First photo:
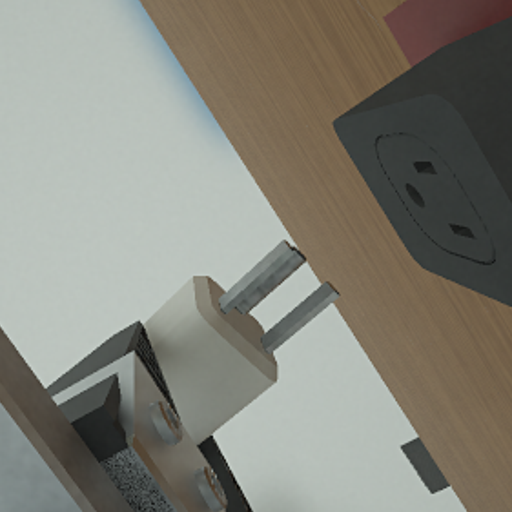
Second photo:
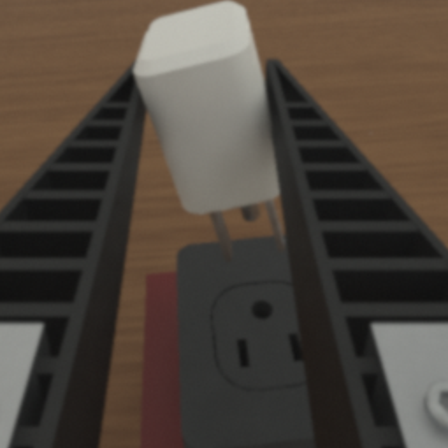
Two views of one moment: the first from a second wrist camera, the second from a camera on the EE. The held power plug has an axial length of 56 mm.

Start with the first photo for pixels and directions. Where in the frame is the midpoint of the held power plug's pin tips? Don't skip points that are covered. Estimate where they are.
(306, 259)
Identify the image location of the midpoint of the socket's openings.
(429, 197)
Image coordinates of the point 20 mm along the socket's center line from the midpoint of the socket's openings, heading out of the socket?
(326, 260)
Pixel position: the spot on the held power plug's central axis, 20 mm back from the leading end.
(234, 322)
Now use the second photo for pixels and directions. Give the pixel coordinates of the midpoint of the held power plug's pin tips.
(253, 232)
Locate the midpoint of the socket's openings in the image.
(265, 330)
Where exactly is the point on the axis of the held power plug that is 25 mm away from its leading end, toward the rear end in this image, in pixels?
(228, 151)
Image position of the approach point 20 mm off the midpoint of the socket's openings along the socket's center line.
(265, 273)
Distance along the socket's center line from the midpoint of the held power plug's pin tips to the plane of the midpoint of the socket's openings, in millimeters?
21.7 mm
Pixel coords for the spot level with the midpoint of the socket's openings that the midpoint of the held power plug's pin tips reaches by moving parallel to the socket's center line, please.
(255, 292)
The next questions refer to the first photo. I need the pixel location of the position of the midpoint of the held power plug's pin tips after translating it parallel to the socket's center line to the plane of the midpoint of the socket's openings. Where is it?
(405, 198)
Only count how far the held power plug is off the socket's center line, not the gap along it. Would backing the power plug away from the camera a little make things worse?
Yes
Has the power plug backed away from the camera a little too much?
Yes
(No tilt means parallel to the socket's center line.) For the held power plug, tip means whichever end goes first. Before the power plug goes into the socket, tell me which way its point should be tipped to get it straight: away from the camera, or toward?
Away
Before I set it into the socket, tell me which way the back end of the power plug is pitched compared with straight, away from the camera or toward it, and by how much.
Away from the camera by 7°
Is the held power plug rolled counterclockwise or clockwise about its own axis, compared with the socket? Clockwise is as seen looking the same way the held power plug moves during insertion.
clockwise
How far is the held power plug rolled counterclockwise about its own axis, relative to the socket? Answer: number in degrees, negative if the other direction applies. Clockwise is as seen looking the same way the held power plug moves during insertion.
-5
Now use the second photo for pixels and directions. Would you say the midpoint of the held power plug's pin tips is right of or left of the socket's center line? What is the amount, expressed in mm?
left, 2.5 mm
